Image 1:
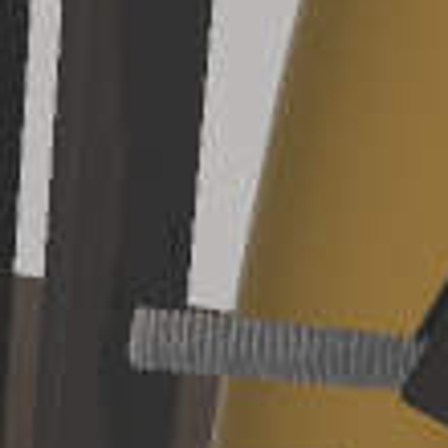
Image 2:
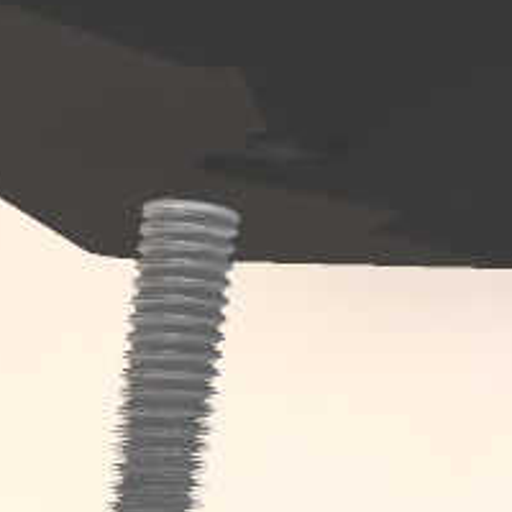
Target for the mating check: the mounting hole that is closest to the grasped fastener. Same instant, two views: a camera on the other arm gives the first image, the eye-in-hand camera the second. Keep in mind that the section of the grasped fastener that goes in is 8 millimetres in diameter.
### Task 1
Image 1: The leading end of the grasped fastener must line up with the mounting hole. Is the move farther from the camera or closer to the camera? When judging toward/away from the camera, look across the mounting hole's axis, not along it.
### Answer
Farther

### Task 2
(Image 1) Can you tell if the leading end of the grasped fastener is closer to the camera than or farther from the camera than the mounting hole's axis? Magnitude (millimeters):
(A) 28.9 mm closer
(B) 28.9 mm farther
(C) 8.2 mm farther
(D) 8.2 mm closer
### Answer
D

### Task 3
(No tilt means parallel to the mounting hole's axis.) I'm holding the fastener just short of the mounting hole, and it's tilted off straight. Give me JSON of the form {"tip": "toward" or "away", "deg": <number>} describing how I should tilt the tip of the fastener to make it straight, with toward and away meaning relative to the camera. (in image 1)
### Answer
{"tip": "toward", "deg": 2.9}

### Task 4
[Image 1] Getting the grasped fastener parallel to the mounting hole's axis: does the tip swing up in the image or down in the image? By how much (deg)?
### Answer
Up, 0.4 degrees
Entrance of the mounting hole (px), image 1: (117, 288)
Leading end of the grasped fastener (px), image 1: (135, 337)
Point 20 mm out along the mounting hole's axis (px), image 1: (270, 303)
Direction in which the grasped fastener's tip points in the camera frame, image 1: [-0.96, -0.11, 0.25]
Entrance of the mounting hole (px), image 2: (298, 145)
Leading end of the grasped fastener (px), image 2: (191, 209)
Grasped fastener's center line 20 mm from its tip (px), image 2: (159, 458)
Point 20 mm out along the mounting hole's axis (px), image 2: (283, 400)
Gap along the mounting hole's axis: 4.4 mm
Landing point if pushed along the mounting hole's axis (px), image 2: (195, 156)
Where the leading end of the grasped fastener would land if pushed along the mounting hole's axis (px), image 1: (101, 333)

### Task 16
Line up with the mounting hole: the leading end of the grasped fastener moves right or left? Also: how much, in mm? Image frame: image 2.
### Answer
Right, 8.0 mm

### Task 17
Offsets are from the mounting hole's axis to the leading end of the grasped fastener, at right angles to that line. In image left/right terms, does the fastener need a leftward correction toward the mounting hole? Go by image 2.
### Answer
No

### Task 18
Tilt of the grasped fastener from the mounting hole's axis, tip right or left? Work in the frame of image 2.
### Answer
Right

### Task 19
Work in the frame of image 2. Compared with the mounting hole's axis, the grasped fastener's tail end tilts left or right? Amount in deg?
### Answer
Left, 2.9 degrees
